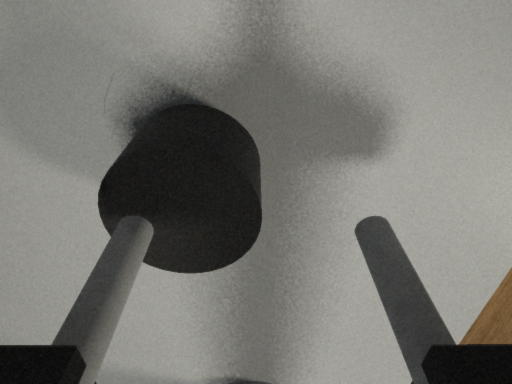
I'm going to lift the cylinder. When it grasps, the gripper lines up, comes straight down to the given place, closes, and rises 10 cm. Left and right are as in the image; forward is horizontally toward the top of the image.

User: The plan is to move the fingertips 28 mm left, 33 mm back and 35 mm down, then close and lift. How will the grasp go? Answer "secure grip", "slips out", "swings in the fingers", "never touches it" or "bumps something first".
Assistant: slips out

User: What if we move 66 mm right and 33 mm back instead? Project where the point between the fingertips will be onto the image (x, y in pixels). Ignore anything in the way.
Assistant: (411, 288)

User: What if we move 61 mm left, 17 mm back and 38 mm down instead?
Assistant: (128, 203)

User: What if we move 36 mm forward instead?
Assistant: (254, 135)

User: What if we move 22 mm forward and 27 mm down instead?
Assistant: (254, 139)

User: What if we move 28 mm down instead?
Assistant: (254, 185)

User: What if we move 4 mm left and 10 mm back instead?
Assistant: (245, 248)

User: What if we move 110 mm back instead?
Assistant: (254, 380)
